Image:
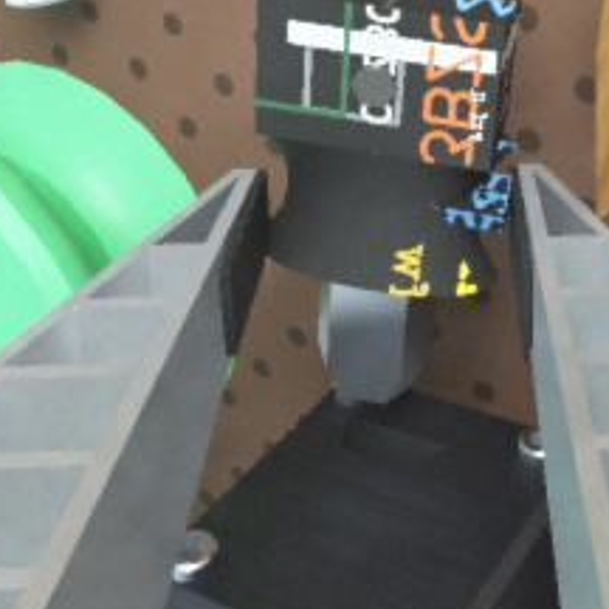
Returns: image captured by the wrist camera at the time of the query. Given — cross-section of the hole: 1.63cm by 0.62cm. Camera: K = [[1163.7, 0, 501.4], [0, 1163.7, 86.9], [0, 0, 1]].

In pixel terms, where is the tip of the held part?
[366, 392]

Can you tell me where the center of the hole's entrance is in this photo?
[384, 444]

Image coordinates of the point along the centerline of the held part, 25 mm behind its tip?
[377, 235]

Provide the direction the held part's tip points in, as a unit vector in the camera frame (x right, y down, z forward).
[-0.10, 0.91, 0.41]

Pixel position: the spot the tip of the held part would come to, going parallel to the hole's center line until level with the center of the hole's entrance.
[371, 440]

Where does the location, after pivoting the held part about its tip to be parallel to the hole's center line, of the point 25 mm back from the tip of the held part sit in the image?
[352, 231]

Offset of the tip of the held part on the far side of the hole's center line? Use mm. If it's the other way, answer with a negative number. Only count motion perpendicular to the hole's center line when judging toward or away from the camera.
1.1

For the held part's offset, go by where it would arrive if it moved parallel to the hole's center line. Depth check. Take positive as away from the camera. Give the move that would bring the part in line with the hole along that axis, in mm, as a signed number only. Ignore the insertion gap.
-1.1

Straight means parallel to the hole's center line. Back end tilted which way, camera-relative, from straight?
Toward the camera.

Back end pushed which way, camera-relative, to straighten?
Away from the camera.

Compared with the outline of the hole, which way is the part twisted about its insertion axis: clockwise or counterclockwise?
It's twisted counterclockwise.

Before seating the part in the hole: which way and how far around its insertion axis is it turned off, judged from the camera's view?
counterclockwise 19°

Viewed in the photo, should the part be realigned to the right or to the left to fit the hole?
Right

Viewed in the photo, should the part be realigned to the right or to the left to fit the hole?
Right

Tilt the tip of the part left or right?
Right

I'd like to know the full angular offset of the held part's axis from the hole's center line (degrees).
8
